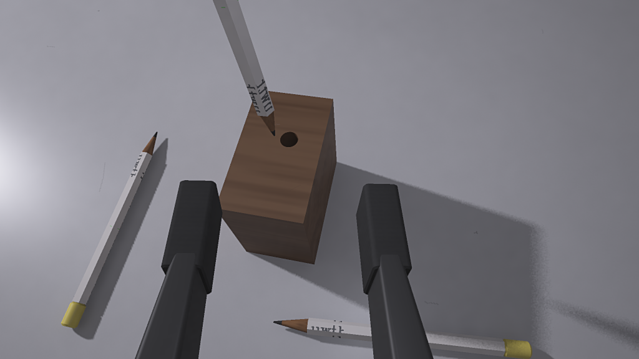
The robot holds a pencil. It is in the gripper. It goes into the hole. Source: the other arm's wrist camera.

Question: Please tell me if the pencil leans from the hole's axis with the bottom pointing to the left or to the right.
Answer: right

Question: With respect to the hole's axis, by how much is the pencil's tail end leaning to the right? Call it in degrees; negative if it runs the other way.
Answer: -2

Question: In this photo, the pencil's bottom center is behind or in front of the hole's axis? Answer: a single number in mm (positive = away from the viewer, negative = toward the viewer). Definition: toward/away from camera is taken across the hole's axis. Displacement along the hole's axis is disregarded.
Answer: -4.0

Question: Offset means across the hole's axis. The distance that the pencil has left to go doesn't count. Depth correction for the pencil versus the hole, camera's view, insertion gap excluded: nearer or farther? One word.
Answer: farther

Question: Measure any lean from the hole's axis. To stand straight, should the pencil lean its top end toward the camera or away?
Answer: toward

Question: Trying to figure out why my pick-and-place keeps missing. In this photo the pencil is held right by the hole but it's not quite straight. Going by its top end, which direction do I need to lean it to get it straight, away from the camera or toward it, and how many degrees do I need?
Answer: Toward the camera, 3°
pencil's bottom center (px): (274, 135)
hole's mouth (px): (289, 139)
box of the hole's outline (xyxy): [280, 131, 298, 147]
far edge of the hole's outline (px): (287, 132)
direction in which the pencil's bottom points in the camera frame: [0.12, 0.50, 0.86]
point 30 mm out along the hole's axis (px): (279, 99)
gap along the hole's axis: 12.1 mm
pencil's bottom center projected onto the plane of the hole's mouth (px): (278, 149)
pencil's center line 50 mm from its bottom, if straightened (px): (250, 52)
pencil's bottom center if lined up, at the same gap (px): (285, 124)
